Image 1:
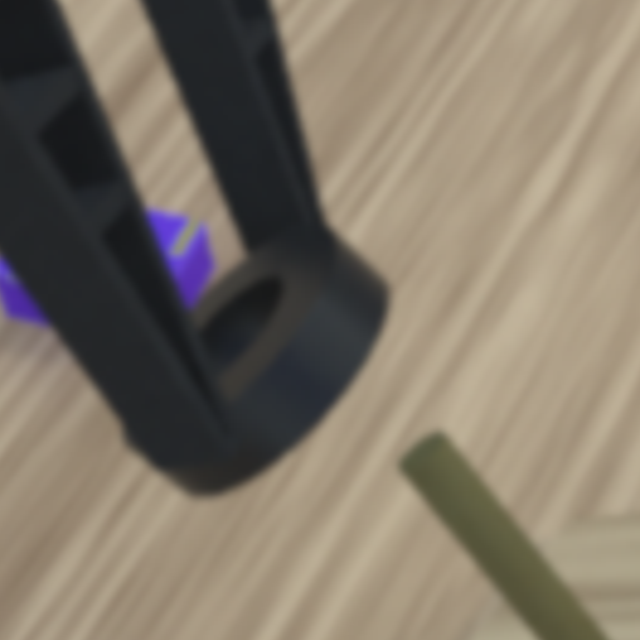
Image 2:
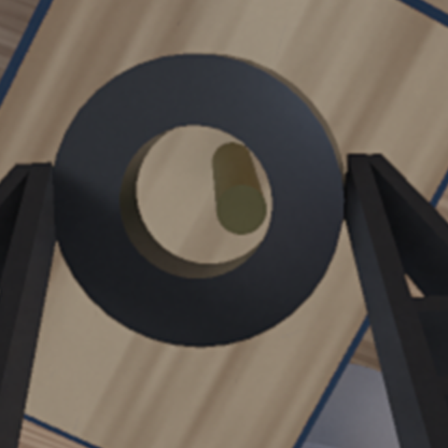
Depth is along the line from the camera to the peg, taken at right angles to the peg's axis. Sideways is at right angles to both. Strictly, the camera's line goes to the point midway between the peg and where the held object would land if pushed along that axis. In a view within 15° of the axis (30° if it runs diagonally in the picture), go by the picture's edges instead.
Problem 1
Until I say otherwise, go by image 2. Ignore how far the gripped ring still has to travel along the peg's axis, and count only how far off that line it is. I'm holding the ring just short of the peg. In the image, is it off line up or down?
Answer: up
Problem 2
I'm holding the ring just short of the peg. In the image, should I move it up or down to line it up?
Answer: down
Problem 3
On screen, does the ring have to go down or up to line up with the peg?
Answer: Down
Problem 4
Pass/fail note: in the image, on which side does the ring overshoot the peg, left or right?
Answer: Left
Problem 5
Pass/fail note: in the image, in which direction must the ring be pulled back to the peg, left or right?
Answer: Right
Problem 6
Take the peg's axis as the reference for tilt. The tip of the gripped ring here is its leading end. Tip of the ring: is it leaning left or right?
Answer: Right.
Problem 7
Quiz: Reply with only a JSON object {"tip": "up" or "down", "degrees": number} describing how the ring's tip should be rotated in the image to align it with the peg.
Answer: {"tip": "up", "degrees": 4}
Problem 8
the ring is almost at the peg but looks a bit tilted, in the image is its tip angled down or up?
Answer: its tip is angled down.
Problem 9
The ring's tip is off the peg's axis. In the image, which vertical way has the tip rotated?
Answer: Down
